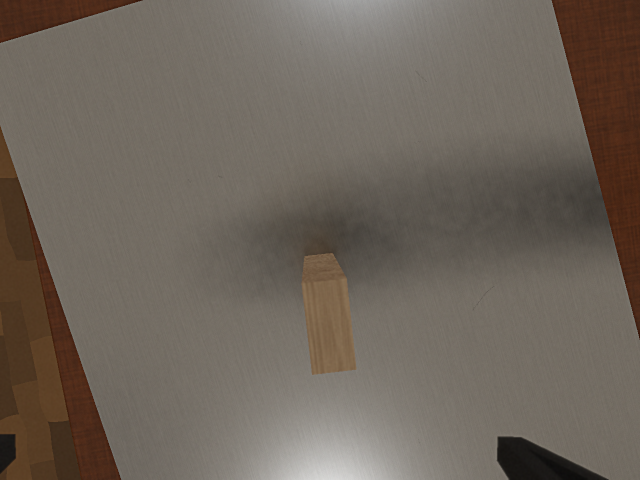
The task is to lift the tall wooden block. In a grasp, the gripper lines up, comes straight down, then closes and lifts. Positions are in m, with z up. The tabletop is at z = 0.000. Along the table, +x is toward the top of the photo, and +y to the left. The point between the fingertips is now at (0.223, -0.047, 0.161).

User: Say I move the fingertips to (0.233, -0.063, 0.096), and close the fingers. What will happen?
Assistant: It's held firmly, and lifts cleanly.
